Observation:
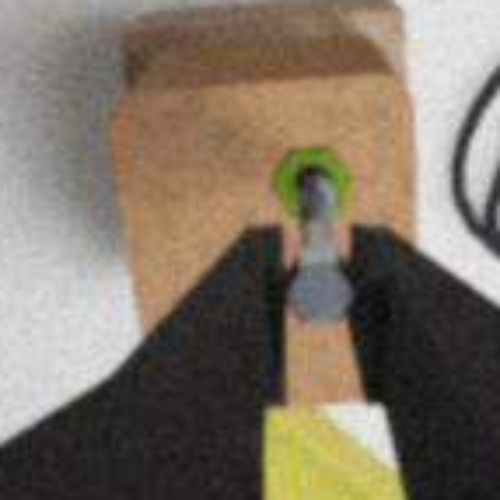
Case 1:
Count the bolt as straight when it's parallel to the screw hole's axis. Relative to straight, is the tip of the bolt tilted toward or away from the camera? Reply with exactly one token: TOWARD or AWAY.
AWAY
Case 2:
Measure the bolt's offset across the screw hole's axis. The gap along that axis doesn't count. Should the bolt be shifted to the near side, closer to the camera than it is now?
No
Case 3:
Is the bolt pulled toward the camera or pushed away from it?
pulled
